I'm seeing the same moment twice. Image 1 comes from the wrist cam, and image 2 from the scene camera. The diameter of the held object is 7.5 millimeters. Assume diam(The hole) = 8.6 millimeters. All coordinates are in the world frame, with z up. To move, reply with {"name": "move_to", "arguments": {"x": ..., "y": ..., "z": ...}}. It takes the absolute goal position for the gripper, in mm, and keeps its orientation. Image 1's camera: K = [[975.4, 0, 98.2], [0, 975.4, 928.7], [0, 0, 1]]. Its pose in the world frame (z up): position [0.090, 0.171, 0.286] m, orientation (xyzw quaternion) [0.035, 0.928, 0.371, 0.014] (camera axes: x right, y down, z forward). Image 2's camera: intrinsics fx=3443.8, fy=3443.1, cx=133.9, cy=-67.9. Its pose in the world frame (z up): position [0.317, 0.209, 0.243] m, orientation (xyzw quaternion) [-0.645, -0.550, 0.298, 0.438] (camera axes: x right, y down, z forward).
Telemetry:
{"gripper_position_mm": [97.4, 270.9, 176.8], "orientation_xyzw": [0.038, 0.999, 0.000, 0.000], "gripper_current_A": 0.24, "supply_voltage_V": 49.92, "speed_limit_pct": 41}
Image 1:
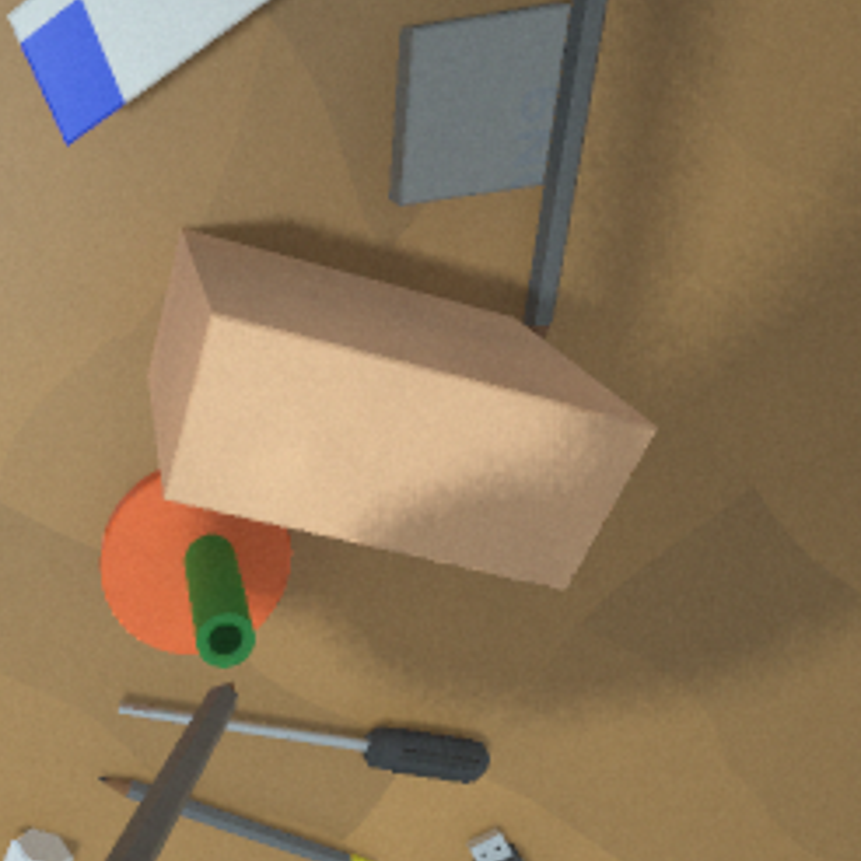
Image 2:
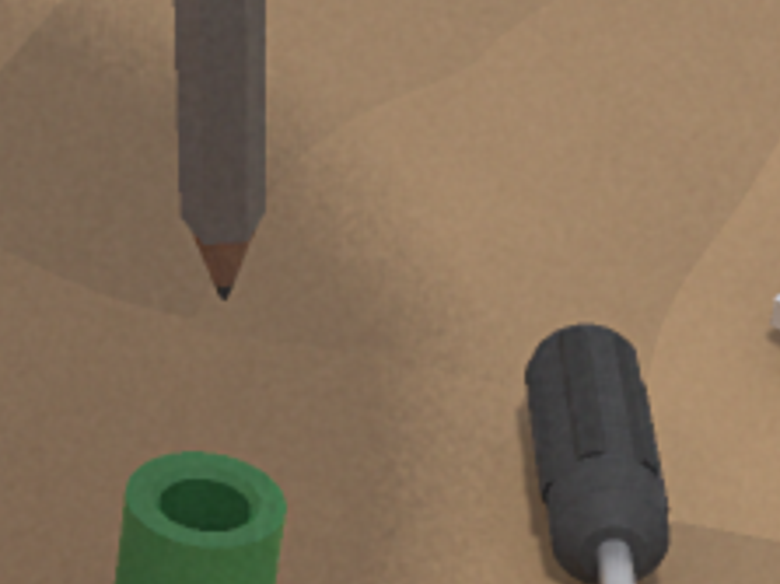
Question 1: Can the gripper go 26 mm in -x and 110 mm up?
{"name": "move_to", "arguments": {"x": 71.4, "y": 270.9, "z": 286.8}}
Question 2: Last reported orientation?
[0.038, 0.999, 0.000, 0.000]
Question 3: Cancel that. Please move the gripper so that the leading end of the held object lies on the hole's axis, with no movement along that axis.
{"name": "move_to", "arguments": {"x": 96.7, "y": 271.9, "z": 176.8}}
